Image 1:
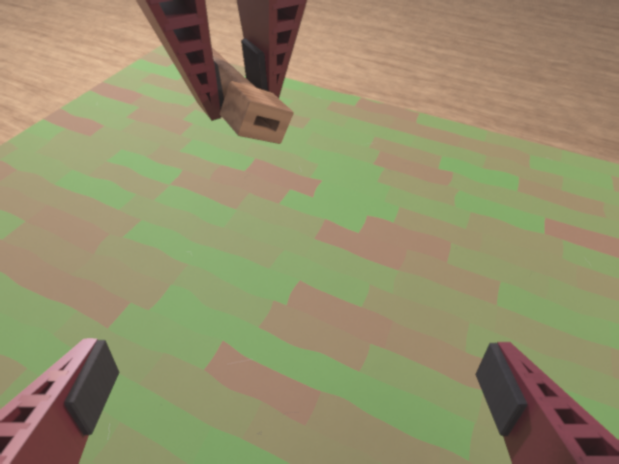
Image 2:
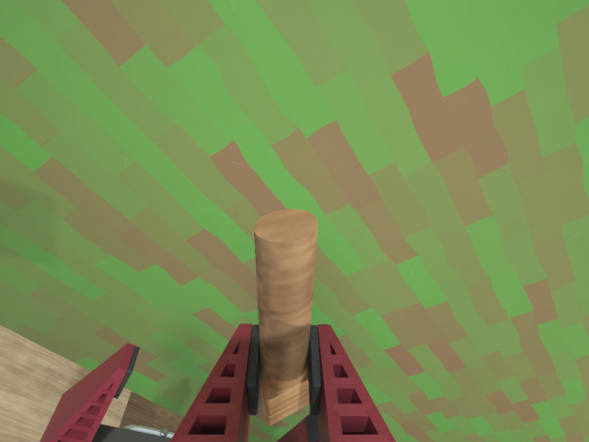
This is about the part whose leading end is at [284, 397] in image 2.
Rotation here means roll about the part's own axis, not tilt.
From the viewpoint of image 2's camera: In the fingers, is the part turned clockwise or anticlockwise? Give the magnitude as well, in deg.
Anticlockwise, 29°
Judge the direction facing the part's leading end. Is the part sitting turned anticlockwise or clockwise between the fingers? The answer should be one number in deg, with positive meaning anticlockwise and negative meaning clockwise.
-29
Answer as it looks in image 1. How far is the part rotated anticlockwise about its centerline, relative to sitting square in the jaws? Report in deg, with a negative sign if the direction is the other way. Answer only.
-29
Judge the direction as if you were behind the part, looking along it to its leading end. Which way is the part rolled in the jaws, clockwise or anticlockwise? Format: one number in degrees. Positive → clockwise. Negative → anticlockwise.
-29
